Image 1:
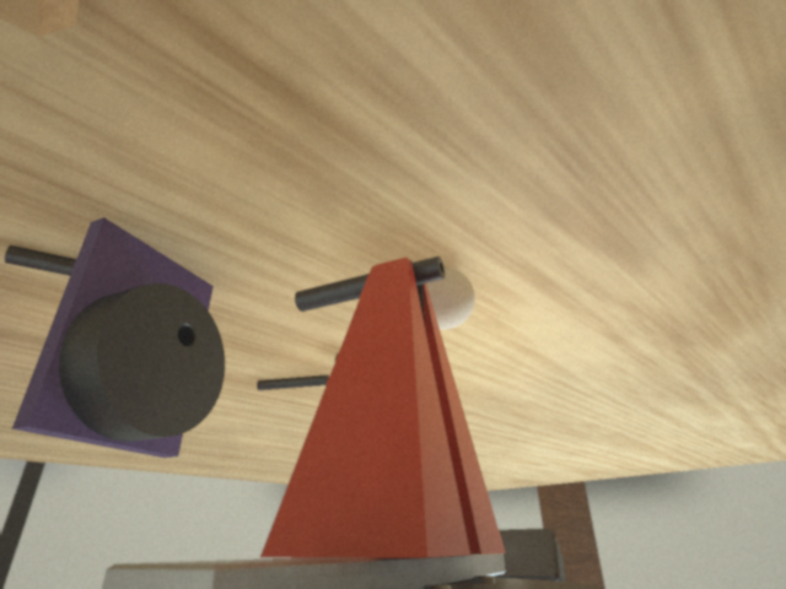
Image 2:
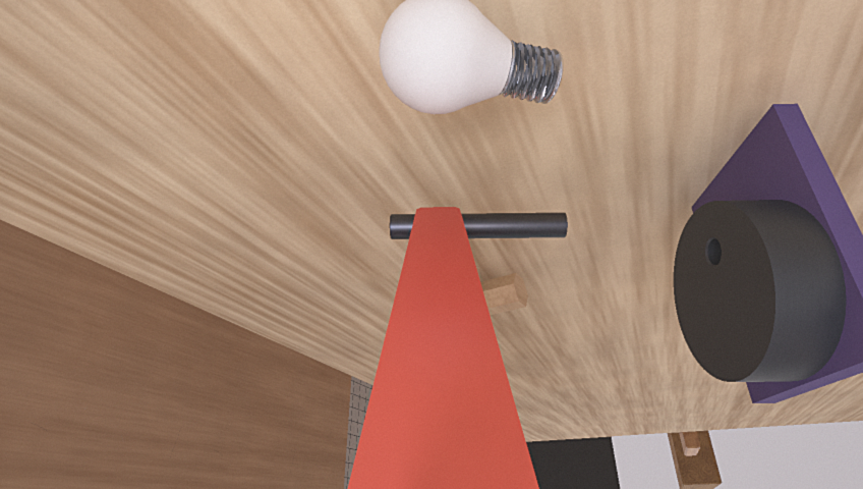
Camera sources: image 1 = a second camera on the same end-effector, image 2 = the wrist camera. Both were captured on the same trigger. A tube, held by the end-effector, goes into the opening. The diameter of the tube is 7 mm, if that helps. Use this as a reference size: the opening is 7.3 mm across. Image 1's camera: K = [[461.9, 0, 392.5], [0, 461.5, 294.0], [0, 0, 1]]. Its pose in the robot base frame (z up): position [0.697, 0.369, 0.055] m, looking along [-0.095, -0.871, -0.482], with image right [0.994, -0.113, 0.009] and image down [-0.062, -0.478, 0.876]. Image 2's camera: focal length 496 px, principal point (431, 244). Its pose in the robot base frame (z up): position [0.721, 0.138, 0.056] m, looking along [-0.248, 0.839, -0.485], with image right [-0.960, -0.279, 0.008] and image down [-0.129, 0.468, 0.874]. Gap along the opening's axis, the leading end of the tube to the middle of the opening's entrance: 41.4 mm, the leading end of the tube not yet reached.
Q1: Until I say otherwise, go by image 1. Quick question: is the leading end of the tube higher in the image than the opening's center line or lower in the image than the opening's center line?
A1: Higher
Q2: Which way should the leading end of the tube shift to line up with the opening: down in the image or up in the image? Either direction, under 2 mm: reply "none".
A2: Down
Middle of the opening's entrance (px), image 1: (187, 335)
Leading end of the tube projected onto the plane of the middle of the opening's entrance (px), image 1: (202, 324)
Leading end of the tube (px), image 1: (300, 301)
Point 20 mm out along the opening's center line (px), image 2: (640, 253)
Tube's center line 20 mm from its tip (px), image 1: (355, 288)
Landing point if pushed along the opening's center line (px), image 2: (715, 222)
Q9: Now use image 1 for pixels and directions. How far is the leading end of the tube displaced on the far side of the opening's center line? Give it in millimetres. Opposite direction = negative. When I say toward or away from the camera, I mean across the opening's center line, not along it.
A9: 7.9
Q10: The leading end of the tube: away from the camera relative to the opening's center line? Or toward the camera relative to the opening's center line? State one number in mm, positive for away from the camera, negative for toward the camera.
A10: 7.9
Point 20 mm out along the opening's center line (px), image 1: (233, 324)
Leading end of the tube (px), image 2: (564, 225)
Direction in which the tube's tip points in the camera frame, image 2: [1.00, -0.01, -0.02]
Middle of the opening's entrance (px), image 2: (713, 252)
